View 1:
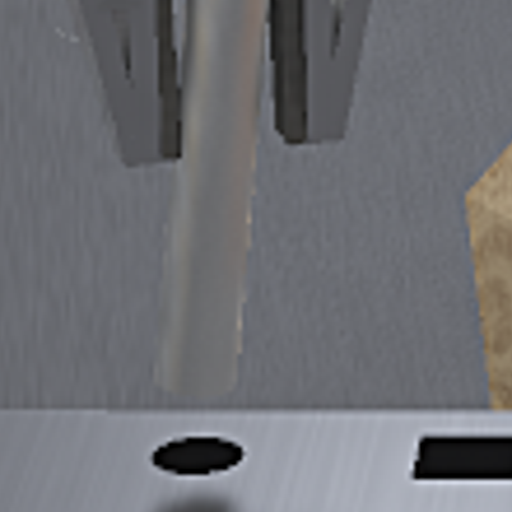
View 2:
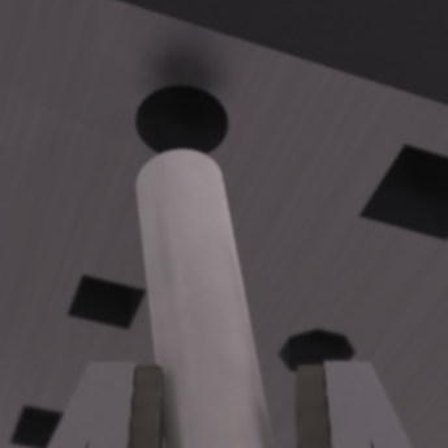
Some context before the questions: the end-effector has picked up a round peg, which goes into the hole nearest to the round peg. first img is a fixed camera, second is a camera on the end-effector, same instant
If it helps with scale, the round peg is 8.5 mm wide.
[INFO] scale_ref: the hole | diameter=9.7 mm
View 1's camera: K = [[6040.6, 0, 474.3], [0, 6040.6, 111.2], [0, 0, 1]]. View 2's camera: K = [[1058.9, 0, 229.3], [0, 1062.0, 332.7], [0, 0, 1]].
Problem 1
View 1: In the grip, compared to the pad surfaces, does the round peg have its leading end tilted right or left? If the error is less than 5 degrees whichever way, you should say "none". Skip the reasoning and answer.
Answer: left

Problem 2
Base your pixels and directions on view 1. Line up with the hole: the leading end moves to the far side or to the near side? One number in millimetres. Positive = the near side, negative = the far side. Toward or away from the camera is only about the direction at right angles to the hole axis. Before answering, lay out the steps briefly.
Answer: View 1: leading end at [194, 382], hole at [197, 455]
View 2: leading end at [179, 183], hole at [181, 123]
Let g be the gap along the axis, d the offset away from view 1's camera, and s the offset to the right in view 1
s ≈ 0.1 mm
In view 1 it looks 7.6 mm out along the axis: 0.92 g + 0.4 d = 7.6
In view 2 it looks 5.8 mm out along the axis: 0.63 g - 0.77 d + 0.1 s = 5.8
Solving: g = 8.5 mm, d = -0.6 mm
Final answer: -0.6

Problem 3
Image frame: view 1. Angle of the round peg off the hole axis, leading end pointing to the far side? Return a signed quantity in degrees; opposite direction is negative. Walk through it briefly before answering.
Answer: If it were straight, the round peg would be seen about 67° from end-on
It's seen about 70° from end-on
Its rear end leans 70 - 67 = 3° to the far side, so its leading end points to the near side
Final answer: -3

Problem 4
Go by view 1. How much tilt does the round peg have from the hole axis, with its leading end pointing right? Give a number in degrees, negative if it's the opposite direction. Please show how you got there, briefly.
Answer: Leading end at [194, 382]
30 mm back along its center line: [218, 107]
If it were straight, that would be at [180, 110]
The difference has a component of 38.0 px right
At about 9.83 px/mm, that's 38.0 / 9.83 = 3.9 mm
Its rear end leans asin(3.9 / 30) = 7° that way, so its leading end points left
Final answer: -7
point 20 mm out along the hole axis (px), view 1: [188, 277]
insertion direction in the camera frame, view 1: [0.03, 0.94, 0.35]
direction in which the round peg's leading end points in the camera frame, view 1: [-0.09, 0.95, 0.30]
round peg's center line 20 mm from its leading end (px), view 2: [202, 336]
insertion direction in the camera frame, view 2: [0.00, -0.77, 0.64]
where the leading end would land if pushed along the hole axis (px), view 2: [182, 127]
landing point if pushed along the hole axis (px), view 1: [198, 457]

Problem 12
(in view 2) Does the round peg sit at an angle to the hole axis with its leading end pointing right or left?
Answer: left

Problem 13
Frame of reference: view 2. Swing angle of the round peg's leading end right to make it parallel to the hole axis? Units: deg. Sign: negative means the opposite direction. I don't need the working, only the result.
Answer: 8

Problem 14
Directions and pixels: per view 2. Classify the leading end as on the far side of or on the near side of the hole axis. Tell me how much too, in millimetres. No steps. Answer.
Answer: 0.6 mm to the far side

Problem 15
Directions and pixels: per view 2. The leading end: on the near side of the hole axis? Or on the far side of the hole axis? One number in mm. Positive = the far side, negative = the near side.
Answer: 0.6
